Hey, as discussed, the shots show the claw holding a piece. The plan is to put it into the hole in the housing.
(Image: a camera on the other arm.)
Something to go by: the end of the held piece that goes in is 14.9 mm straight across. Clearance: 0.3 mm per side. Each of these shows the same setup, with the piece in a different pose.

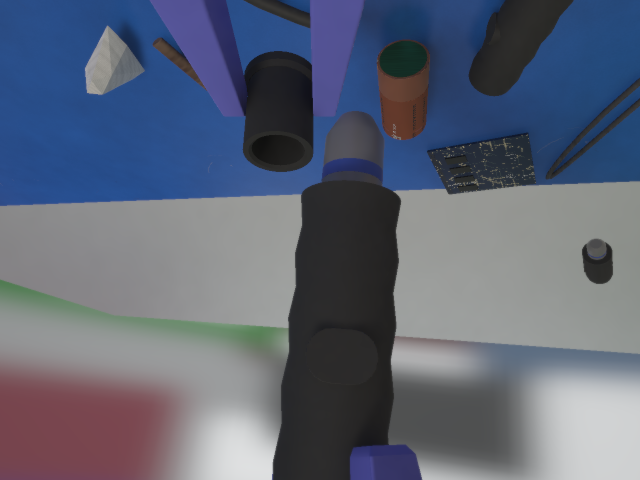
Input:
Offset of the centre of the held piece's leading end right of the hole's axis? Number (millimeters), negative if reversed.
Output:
21.3
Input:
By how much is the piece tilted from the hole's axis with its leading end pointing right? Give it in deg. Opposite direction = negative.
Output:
4.9
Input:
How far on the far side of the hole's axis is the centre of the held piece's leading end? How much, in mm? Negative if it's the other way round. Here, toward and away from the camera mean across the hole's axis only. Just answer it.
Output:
-15.6
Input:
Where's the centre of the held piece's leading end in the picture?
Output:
x=356, y=121

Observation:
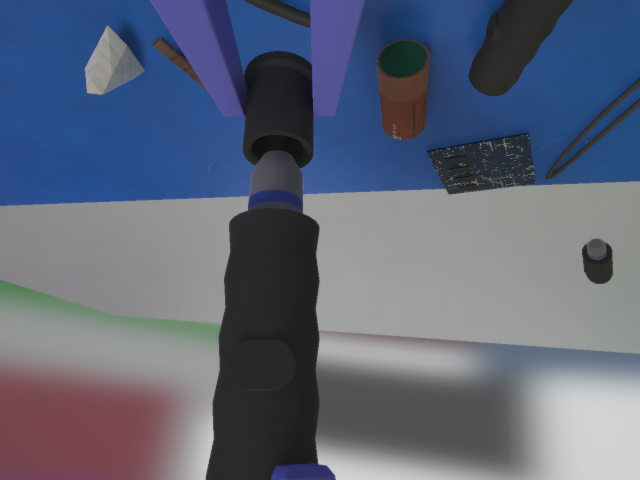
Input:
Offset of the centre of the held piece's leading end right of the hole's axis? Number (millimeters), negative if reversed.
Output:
0.0
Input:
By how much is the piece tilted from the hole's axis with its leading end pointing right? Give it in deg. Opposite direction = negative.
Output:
0.0
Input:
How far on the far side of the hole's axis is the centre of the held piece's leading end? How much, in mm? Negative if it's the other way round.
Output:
0.0
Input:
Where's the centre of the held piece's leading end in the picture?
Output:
x=277, y=159

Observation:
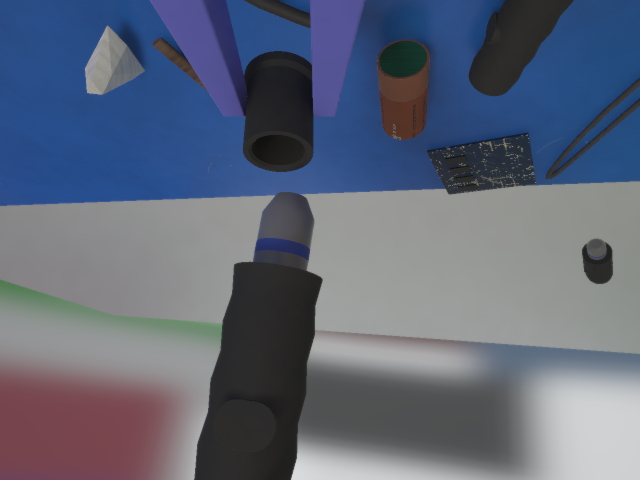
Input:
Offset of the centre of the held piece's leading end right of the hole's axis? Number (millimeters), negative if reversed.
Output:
4.4
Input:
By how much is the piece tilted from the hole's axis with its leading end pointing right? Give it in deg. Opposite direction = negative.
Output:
7.5
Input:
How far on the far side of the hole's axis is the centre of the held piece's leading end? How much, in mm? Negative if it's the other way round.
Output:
2.4
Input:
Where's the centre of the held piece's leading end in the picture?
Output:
x=291, y=198
